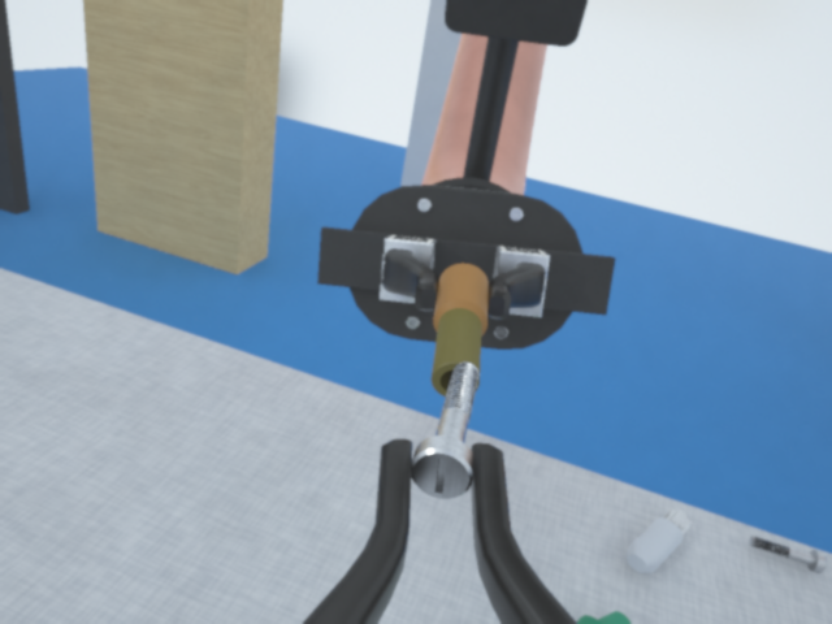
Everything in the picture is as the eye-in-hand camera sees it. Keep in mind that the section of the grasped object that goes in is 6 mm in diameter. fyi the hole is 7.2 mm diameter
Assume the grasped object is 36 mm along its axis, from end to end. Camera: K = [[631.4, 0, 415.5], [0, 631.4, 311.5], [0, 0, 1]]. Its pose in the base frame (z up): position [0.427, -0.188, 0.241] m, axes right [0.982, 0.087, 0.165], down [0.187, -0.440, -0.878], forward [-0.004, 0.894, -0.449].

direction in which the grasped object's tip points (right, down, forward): [0.20, -0.43, 0.88]
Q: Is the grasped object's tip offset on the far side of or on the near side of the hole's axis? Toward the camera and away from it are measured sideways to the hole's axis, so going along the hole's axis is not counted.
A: near side
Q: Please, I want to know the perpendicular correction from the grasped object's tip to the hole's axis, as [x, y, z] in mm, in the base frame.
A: [-1.8, 0.5, -4.4]
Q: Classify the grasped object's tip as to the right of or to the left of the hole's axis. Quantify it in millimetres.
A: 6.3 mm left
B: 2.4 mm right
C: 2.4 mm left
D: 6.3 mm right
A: B
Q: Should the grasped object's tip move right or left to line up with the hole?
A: left
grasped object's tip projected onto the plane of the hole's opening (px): (466, 368)
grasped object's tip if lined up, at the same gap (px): (454, 385)
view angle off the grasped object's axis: 32 degrees
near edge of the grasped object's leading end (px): (467, 361)
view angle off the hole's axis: 39 degrees
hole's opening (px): (455, 381)
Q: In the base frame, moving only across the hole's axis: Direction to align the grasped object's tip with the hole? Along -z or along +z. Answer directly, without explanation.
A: -z
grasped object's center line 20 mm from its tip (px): (453, 423)
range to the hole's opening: 14.9 cm
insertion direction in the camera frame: [0.11, -0.54, 0.83]
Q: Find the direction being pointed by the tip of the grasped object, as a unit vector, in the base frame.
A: [0.11, 0.99, 0.01]
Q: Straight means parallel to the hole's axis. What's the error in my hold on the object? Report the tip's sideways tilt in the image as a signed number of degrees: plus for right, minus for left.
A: 5°
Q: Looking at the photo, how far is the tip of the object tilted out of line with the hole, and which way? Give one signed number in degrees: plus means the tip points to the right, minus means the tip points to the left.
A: 5°
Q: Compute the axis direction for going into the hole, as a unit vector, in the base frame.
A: [0.00, 0.99, 0.12]
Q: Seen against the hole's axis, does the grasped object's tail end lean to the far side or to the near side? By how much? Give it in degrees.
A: 7 degrees to the near side
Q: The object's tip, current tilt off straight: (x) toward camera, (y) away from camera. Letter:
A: y
